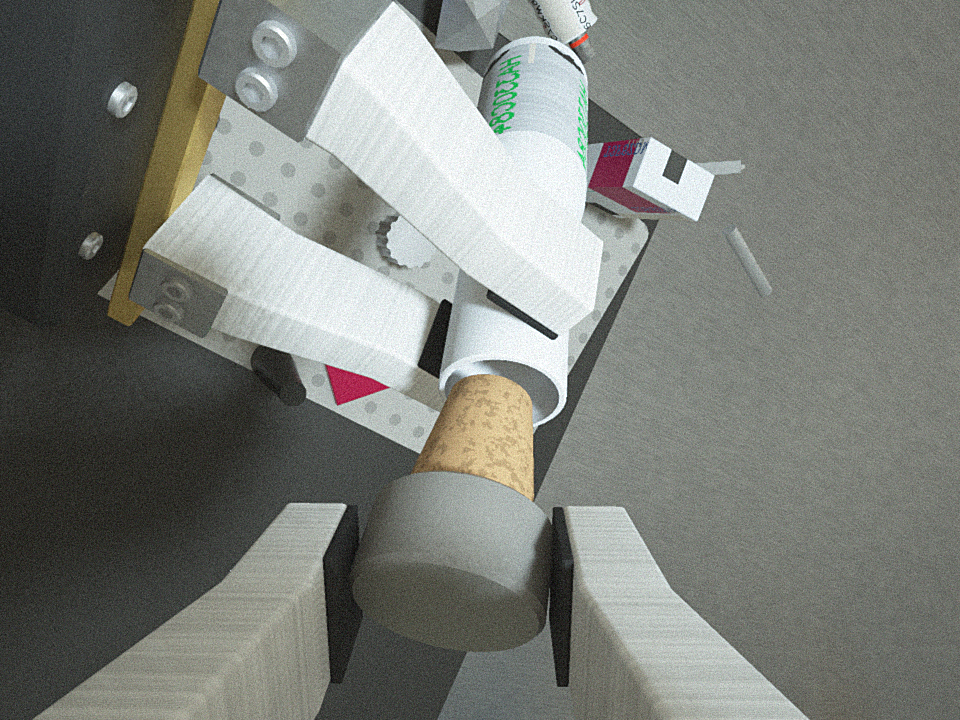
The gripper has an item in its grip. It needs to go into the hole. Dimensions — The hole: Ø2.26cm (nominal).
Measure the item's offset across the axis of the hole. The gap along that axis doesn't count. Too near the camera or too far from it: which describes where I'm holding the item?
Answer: Too far from it.

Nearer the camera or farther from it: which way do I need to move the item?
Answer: Nearer the camera.

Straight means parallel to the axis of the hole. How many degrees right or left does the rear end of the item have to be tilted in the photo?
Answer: 4° right.

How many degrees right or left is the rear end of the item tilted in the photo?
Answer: 4° left.

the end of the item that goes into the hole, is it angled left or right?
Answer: right

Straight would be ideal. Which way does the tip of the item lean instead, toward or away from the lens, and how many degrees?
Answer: Away from the lens, 6°

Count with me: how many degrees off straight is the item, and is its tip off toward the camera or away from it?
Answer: 6 degrees, away from the camera.

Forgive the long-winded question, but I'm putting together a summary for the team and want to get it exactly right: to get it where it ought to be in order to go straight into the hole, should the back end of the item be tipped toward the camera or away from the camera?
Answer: Away

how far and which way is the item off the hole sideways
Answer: 2 mm left

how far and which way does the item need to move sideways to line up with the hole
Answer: 2 mm right
